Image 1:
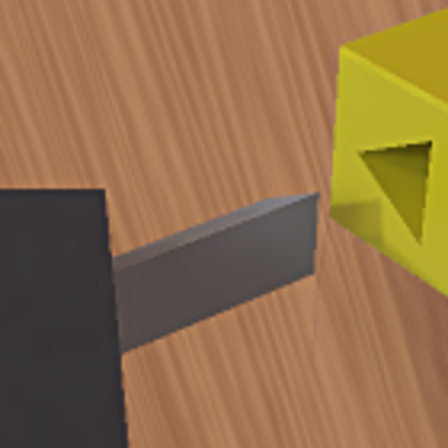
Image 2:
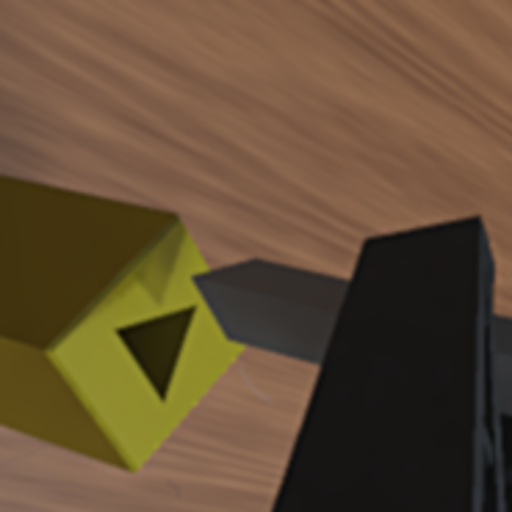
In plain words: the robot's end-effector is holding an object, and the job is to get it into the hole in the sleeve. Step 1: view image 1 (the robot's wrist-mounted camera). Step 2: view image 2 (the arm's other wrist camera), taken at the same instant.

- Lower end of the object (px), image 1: [299, 221]
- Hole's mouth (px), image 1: [402, 180]
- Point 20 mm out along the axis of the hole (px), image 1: [188, 267]
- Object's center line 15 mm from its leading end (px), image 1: [139, 285]
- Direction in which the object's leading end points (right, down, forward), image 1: [0.82, -0.37, 0.43]
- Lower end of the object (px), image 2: [224, 291]
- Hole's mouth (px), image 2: [159, 346]
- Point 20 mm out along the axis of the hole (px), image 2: [335, 397]
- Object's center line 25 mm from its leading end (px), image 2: [467, 352]
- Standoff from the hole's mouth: 6.1 mm
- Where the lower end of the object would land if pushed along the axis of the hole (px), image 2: [173, 278]
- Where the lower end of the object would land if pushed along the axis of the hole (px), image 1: [359, 197]
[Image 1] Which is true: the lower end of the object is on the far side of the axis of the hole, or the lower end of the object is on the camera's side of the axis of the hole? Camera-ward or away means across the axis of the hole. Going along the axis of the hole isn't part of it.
Far side
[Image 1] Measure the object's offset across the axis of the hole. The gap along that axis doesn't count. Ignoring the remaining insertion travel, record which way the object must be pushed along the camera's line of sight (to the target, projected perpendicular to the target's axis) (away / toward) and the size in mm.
Toward, 5.9 mm
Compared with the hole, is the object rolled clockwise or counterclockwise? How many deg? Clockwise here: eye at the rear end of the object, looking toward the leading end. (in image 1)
0°
